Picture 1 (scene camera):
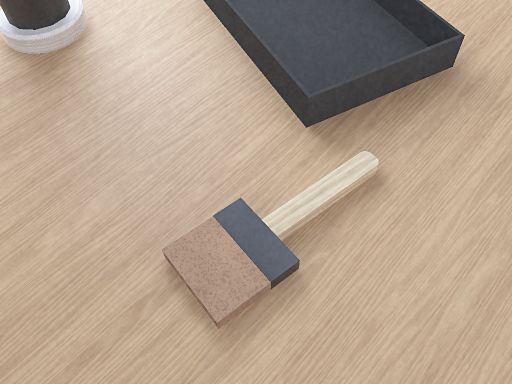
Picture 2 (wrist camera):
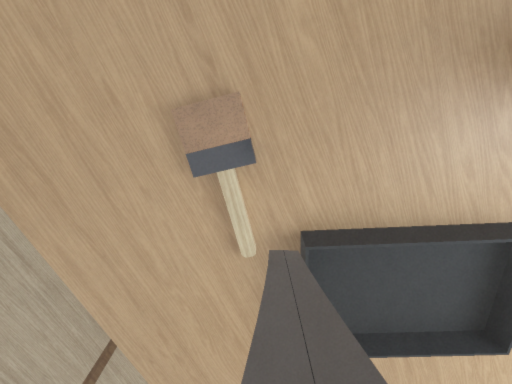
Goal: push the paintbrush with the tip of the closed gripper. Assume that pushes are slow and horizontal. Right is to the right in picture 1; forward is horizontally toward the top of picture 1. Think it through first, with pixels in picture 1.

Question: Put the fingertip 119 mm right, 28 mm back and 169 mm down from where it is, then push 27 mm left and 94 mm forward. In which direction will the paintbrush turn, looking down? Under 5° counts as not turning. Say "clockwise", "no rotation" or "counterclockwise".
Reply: Center of mass: (263, 236)
Path: (394, 214) to (344, 124)
Looking along the push, its line passes 99 mm right of the center of mass.
Pushing on the right turns it counterclockwise.
Answer: counterclockwise
